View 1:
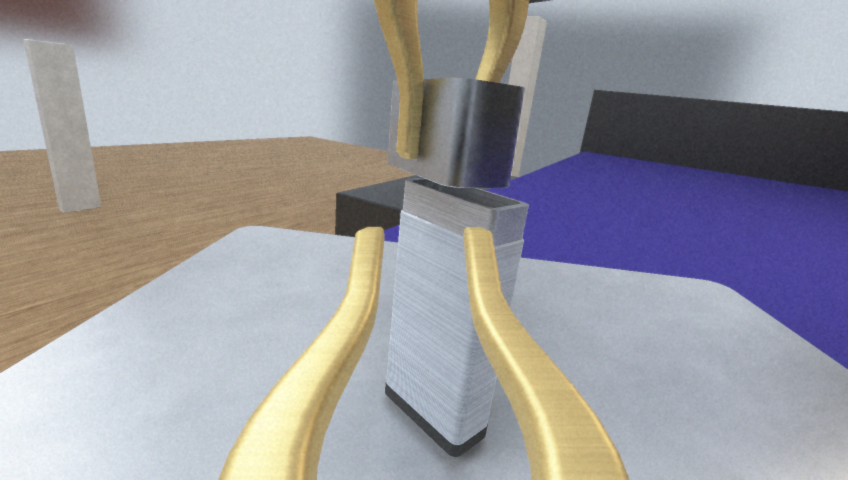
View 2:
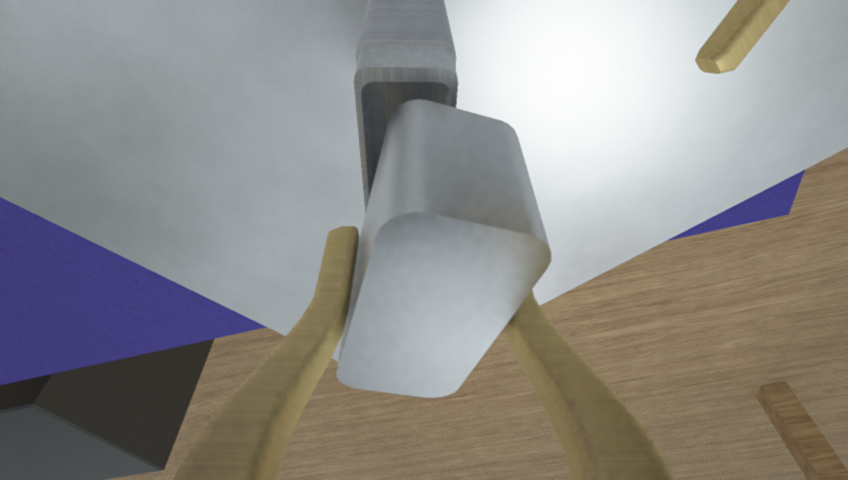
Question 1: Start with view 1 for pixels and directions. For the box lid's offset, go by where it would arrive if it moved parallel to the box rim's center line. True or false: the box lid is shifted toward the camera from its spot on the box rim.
False
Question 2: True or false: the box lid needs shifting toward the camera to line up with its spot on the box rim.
True
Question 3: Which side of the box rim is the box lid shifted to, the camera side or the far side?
The far side, 1.8 mm.
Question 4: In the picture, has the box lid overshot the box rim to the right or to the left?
It has overshot to the left.
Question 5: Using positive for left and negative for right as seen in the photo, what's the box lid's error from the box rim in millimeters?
+7.9 mm
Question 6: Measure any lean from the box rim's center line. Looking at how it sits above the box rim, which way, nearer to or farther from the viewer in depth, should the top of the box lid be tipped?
Toward the viewer
